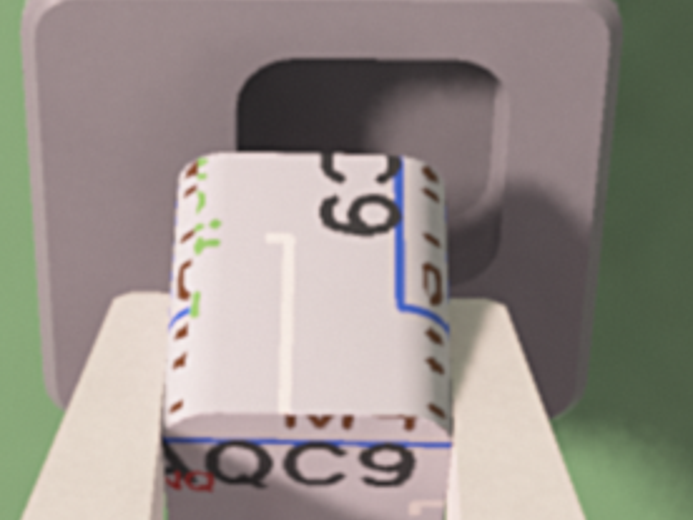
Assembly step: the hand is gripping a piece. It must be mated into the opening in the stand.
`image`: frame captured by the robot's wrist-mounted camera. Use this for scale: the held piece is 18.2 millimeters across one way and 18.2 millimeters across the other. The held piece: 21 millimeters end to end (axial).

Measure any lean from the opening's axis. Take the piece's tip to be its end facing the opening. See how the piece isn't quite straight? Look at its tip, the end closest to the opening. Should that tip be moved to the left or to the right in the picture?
Left
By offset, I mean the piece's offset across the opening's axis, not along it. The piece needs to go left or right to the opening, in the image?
Right
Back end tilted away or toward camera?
away
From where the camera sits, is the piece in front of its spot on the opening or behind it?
behind
